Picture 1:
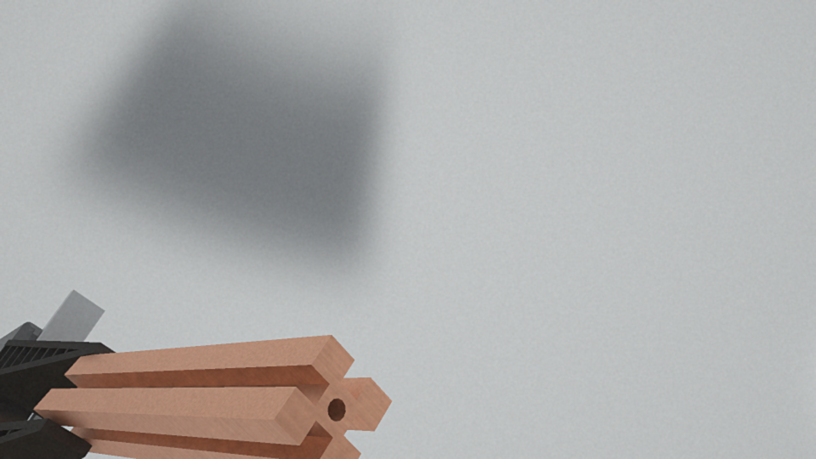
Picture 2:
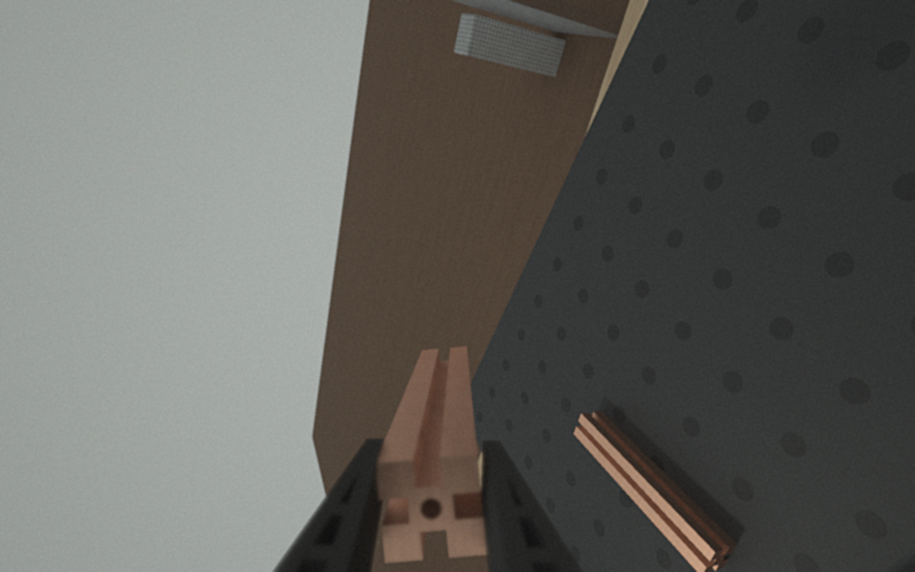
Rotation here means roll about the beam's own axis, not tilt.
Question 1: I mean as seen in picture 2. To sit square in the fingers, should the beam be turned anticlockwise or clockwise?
clockwise

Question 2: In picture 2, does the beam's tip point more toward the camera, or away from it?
away

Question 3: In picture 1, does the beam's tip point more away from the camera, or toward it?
toward

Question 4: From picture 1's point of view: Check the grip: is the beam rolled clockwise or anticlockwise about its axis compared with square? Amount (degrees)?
clockwise, 7 degrees

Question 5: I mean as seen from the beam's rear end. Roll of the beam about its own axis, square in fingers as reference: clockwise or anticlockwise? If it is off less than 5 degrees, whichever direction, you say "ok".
anticlockwise
